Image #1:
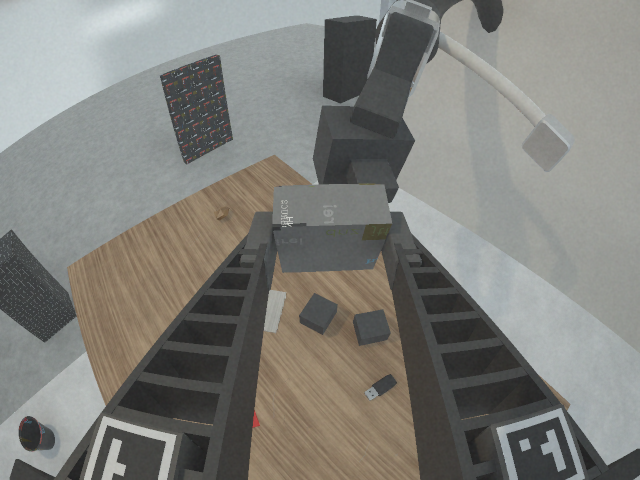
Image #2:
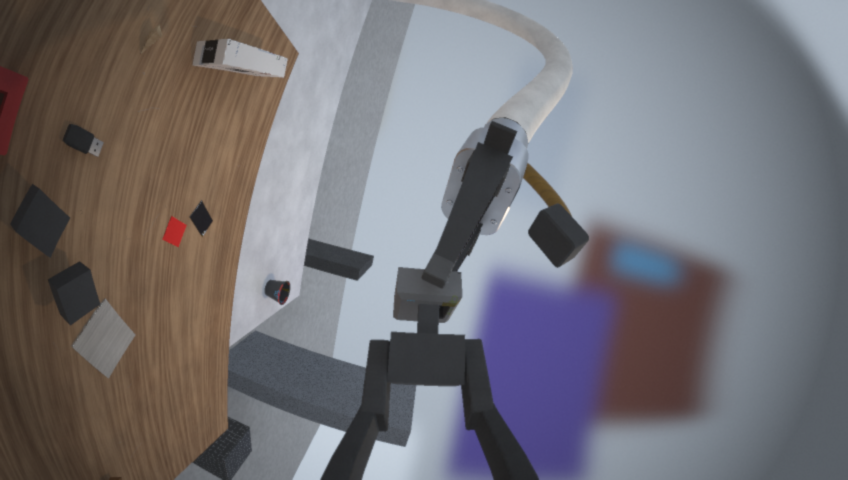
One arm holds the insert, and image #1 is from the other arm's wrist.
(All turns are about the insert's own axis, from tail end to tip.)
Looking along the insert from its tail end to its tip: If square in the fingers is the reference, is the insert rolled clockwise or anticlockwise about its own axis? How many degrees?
0°
